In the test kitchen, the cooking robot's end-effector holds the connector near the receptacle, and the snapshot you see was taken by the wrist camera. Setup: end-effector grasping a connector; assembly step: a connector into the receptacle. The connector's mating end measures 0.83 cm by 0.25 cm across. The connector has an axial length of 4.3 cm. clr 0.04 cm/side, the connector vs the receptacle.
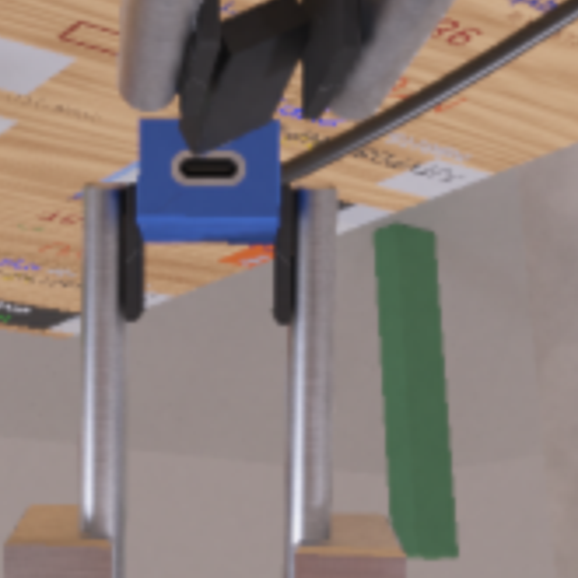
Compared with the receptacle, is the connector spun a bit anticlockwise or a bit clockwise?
anticlockwise
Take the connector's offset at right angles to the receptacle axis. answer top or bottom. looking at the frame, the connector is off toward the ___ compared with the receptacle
top
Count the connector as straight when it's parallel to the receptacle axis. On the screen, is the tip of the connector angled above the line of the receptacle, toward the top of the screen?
No
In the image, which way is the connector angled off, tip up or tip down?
Tip down
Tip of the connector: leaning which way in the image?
Left
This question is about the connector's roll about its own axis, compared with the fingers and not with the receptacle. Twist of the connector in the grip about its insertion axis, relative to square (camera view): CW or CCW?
CCW
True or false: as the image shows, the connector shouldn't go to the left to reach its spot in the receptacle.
False
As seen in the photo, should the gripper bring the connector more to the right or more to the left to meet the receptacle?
It should bring it more to the left.
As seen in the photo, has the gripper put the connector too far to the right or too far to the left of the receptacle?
It has put it too far to the right.
